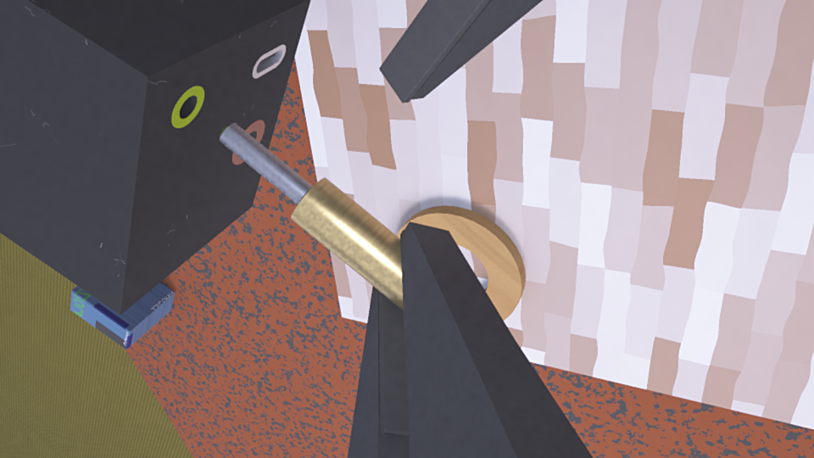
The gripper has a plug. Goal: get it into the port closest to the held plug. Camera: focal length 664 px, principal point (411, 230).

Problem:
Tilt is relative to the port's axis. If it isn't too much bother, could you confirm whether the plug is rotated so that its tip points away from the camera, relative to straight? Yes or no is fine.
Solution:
No

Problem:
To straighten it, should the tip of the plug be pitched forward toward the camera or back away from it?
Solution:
The tip should be pitched back away from the camera.

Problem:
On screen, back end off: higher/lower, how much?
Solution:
Lower, 7°

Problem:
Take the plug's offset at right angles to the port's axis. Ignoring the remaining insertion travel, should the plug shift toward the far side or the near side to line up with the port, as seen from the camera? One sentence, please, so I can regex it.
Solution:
It should shift toward the far side.

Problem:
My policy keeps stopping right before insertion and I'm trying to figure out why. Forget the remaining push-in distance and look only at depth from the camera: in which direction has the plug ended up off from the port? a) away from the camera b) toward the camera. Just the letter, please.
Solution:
b
